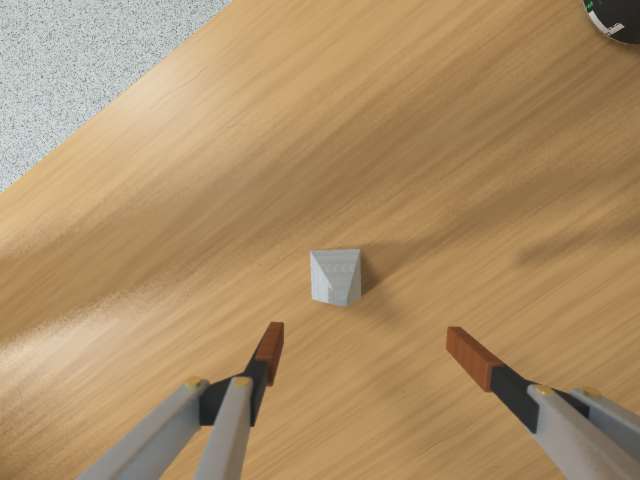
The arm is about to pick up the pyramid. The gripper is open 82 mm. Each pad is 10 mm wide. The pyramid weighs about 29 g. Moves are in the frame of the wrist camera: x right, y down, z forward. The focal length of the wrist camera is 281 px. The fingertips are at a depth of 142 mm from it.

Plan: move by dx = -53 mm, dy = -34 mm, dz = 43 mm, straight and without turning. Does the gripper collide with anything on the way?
Yes.
